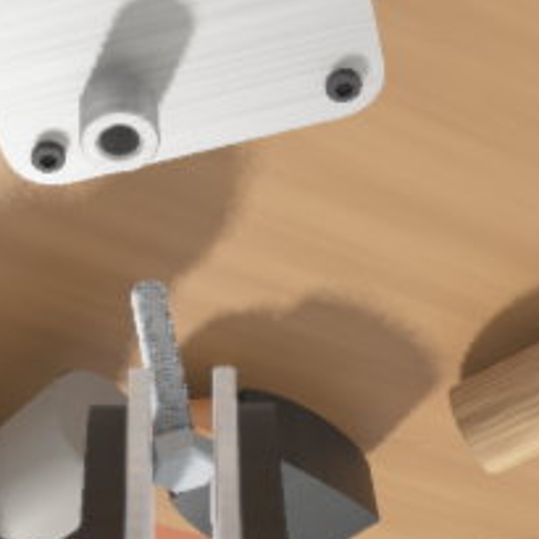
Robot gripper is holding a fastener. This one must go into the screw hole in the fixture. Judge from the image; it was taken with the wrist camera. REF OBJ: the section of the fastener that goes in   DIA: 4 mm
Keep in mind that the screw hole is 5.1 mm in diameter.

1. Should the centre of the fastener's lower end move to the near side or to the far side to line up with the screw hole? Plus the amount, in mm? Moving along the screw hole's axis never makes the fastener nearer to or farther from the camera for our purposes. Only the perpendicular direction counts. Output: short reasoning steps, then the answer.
Tip at (148, 292), screw hole at (119, 142)
Gap along the axis ≈ 26.0 mm
Pushed straight in, it lands at (139, 141)
Its miss has a component of 0.3 px to the near side
Scale that way ≈ 6.24 px/mm
Offset = 0.3 / 6.24 = 0.0 mm
=> 0.0 mm
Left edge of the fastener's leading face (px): (131, 294)
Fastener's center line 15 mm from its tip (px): (168, 394)
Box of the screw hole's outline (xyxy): [99, 126, 140, 158]
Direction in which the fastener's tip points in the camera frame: [-0.15, -0.70, 0.70]
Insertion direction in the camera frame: [-0.06, -0.70, 0.71]
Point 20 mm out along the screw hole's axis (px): (124, 255)
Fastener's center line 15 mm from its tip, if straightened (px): (154, 396)
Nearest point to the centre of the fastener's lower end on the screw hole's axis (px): (126, 293)
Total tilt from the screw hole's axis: 6 degrees
